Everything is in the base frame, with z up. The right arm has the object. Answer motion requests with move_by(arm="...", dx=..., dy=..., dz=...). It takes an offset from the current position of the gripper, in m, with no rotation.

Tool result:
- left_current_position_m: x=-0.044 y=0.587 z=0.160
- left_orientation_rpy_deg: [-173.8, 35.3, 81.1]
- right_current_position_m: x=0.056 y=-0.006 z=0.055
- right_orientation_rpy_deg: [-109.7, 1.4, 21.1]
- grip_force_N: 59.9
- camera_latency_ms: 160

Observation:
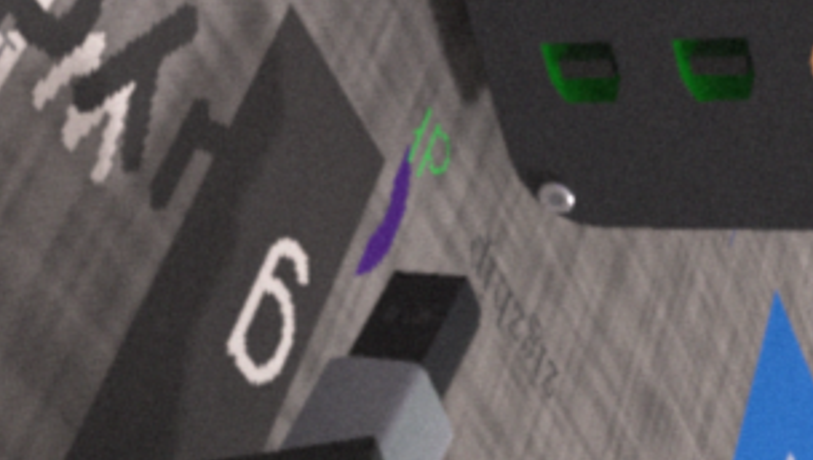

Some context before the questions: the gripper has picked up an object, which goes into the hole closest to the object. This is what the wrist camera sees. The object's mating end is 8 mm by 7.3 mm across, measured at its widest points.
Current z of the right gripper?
0.055
